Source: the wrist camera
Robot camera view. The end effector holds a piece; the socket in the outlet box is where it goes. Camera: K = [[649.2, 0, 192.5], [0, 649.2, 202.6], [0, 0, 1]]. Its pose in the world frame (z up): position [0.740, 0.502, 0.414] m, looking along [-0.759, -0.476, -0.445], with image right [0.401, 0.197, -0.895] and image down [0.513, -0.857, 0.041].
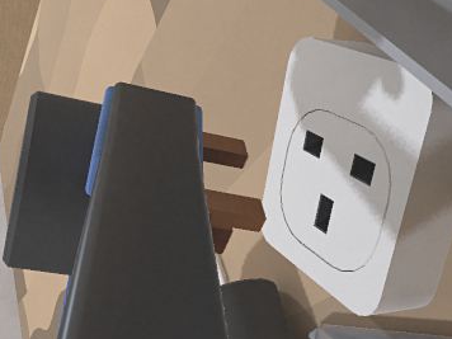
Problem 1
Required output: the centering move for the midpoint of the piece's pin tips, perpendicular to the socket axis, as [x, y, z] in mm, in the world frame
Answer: [-13.3, -2.0, 0.0]
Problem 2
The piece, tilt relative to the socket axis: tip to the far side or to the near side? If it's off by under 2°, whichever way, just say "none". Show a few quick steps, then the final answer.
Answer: If it were straight, the piece would be seen about 60° from end-on
It's seen about 70° from end-on
Its tail end leans 70 - 60 = 10° to the far side, so its tip points to the near side
=> Near side
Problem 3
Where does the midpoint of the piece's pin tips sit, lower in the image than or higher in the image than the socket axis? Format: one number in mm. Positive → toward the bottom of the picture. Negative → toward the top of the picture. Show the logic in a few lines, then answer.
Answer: Tip at (238, 214), socket at (329, 188)
Gap along the axis ≈ 36.6 mm
Pushed straight in, it lands at (360, 207)
Its miss has a component of 20.1 px toward the bottom of the picture
Scale that way ≈ 3.73 px/mm
Offset = 20.1 / 3.73 = 5.4 mm
=> 5.4
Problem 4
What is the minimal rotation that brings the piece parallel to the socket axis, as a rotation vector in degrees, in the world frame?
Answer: [5, 15, 0]
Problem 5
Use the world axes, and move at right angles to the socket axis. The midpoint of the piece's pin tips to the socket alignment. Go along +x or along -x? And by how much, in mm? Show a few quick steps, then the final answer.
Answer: Move toward the bottom of the picture ≈ -5.4 mm, along [0.53, -0.85, 0.00]
Move to the far side ≈ 12.3 mm, along [-0.85, -0.53, 0.00]
x: -5.4 × 0.53 + 12.3 × -0.85 = -13.3 mm
=> 13.3 mm -x
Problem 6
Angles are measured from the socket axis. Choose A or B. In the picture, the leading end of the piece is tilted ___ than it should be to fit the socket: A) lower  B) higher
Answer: A
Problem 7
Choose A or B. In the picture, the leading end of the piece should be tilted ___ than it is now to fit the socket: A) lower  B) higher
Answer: B
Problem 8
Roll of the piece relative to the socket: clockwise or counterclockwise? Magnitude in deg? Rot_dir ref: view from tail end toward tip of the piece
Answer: 20° clockwise
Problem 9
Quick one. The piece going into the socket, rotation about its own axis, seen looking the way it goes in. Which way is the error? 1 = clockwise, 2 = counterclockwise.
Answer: 1
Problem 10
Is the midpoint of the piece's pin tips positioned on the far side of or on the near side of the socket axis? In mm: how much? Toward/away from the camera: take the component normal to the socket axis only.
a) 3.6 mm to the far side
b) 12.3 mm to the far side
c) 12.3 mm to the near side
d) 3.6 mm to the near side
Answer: c
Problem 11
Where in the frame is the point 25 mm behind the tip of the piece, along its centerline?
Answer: (135, 196)
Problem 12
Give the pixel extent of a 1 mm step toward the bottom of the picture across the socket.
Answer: 3.6
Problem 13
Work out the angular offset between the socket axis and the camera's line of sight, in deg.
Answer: 52
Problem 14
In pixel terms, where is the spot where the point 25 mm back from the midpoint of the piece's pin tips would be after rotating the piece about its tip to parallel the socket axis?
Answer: (139, 220)
